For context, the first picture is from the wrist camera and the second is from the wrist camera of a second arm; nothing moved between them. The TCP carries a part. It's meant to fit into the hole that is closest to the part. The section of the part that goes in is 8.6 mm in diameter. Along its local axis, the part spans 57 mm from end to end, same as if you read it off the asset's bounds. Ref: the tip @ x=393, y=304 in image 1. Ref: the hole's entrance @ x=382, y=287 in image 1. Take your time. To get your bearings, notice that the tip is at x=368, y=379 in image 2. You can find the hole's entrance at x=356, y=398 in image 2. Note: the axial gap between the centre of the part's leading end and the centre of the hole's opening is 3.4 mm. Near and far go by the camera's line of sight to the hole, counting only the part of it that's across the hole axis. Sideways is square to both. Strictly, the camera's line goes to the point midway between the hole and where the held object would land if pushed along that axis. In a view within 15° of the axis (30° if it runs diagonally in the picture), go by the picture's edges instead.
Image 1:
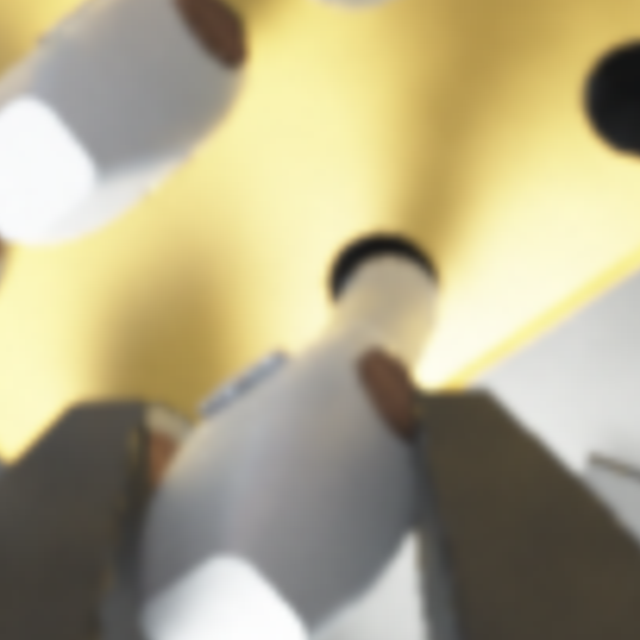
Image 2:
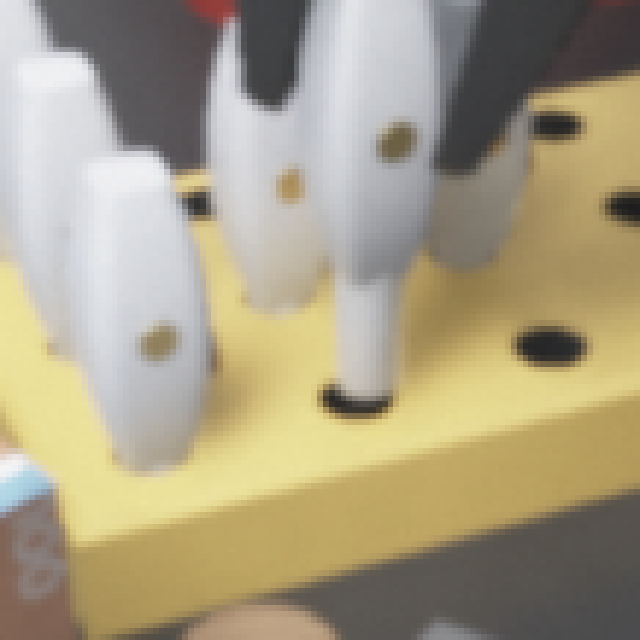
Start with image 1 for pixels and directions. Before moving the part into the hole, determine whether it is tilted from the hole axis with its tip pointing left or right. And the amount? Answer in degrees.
Left, 1°
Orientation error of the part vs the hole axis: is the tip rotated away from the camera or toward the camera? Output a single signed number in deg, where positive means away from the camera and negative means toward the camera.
0
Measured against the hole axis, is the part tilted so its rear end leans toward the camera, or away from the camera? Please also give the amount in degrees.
0°
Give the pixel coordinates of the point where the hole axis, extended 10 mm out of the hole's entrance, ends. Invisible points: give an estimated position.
x=358, y=326
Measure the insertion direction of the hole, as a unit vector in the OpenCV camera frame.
[0.25, -0.31, 0.92]
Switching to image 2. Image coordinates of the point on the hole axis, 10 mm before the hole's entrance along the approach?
x=356, y=334
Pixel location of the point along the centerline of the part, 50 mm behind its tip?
x=372, y=19
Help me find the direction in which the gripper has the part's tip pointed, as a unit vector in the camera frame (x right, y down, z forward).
[0.00, 0.71, 0.71]
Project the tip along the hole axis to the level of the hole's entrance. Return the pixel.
x=368, y=401
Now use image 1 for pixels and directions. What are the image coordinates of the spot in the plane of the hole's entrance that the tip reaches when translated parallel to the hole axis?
x=401, y=291
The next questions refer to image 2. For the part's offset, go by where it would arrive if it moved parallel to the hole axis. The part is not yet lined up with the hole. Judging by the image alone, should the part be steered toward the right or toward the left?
Toward the left
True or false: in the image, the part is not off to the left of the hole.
True
